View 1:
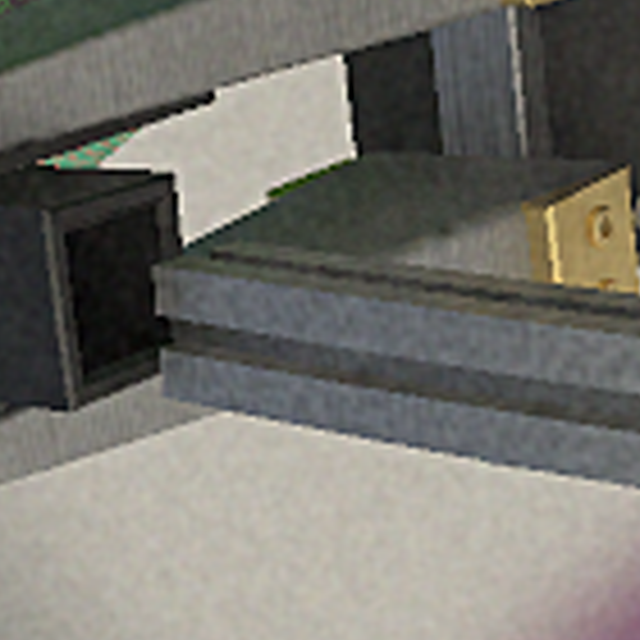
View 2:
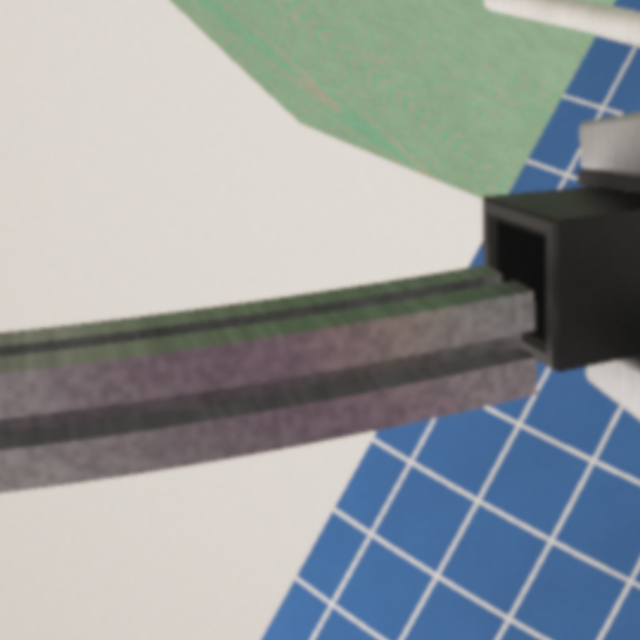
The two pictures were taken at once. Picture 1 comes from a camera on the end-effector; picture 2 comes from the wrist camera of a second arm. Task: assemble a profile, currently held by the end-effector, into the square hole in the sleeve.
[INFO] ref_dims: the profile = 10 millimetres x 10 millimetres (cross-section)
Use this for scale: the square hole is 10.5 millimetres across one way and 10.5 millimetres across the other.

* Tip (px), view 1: [201, 317]
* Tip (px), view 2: [510, 327]
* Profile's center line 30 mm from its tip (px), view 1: [527, 371]
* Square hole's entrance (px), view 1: [126, 289]
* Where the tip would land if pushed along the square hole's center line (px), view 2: [539, 322]
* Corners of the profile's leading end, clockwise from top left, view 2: [484, 264], [533, 291], [537, 394], [489, 359]
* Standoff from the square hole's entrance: 3.2 mm
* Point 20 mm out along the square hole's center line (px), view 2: [321, 305]
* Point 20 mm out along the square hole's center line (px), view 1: [333, 307]
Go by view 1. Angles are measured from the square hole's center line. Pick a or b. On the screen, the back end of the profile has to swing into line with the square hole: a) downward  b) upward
b
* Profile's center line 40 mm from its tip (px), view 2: [75, 400]
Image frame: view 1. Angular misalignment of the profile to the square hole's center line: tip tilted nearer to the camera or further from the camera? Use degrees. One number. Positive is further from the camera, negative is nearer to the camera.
1
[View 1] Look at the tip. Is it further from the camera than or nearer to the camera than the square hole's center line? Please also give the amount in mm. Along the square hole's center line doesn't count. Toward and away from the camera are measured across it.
Further, 5.4 mm
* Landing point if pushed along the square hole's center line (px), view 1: [171, 314]
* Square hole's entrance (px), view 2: [515, 281]
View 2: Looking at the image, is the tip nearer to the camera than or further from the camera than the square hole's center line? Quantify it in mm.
Nearer, 3.5 mm
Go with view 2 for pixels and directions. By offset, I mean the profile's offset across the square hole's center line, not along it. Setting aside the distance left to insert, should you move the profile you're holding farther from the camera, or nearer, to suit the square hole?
Farther
